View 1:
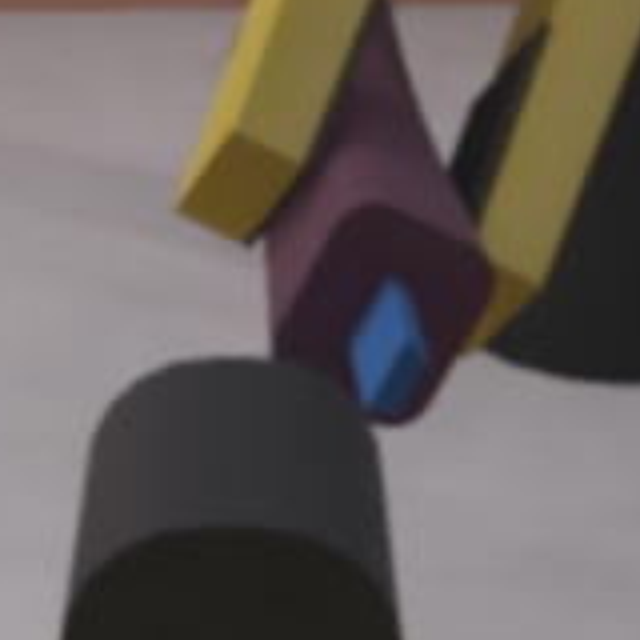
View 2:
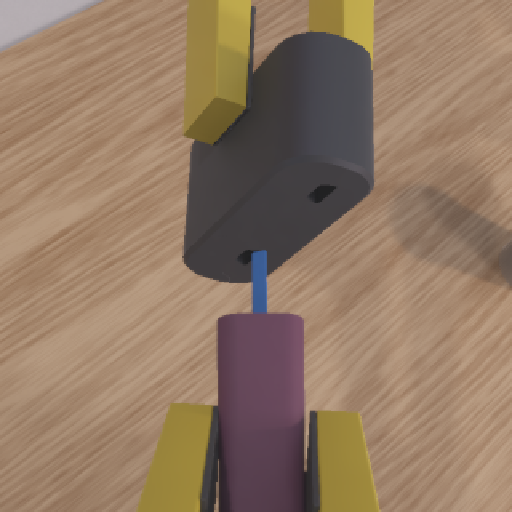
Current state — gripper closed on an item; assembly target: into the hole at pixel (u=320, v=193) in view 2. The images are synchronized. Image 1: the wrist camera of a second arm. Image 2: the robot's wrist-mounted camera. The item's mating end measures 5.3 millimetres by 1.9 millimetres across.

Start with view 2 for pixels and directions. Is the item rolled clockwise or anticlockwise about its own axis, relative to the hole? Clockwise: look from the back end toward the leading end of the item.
Anticlockwise
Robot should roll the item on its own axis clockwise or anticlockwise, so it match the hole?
clockwise
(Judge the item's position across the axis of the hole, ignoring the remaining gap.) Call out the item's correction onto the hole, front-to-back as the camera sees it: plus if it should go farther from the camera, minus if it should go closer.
+6.5 mm
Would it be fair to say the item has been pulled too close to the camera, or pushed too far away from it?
pulled
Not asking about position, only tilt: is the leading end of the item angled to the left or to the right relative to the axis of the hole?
Left
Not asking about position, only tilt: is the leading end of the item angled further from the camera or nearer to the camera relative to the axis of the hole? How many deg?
0 degrees
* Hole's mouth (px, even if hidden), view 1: [216, 501]
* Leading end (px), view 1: [398, 381]
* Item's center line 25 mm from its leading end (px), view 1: [364, 246]
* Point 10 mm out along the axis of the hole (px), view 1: [218, 433]
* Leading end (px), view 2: [259, 258]
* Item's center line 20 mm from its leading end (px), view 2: [260, 398]
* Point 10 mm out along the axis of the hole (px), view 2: [320, 253]
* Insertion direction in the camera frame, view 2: [0.02, -0.87, 0.48]
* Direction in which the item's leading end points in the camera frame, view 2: [-0.02, -0.88, 0.48]
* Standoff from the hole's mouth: 14.4 mm
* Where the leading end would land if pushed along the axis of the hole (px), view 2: [262, 169]
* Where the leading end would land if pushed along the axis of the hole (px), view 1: [412, 476]
